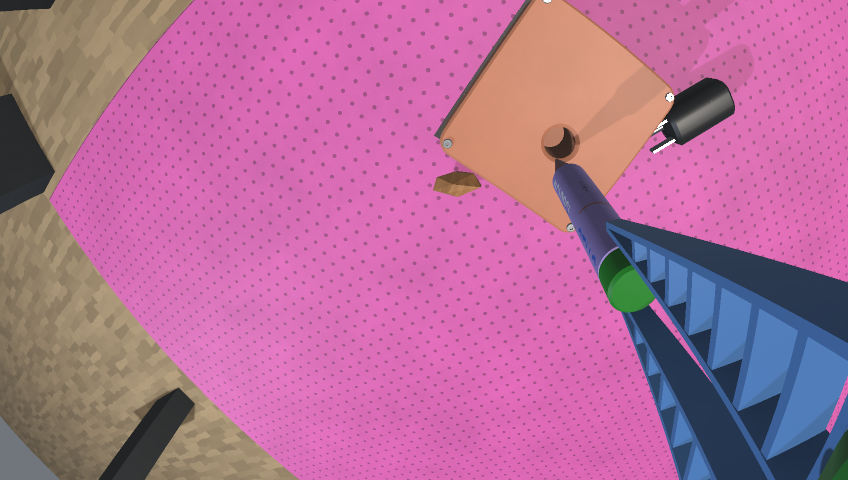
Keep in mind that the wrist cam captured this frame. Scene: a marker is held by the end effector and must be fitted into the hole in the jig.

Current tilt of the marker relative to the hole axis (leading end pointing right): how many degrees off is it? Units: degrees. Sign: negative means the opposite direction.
-1

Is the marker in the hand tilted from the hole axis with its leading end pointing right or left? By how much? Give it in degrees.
1° left

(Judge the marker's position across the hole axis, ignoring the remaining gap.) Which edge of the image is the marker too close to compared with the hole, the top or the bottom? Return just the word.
bottom

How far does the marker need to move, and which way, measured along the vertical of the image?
8.4 mm toward the top

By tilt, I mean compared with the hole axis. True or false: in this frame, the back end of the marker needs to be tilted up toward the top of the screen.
True

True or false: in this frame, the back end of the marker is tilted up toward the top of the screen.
False

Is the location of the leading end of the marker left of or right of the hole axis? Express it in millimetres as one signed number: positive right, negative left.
-2.0

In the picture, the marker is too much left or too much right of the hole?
Too much left

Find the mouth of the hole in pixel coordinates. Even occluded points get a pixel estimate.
(560, 143)

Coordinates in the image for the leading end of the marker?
(556, 160)

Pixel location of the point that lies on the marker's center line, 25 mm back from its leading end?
(566, 175)

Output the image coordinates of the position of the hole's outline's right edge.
(576, 144)

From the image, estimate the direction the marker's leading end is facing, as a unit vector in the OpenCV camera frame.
[0.08, -0.46, 0.88]

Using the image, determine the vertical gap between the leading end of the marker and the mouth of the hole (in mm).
2.6

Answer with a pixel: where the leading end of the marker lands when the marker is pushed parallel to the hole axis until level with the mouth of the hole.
(555, 158)
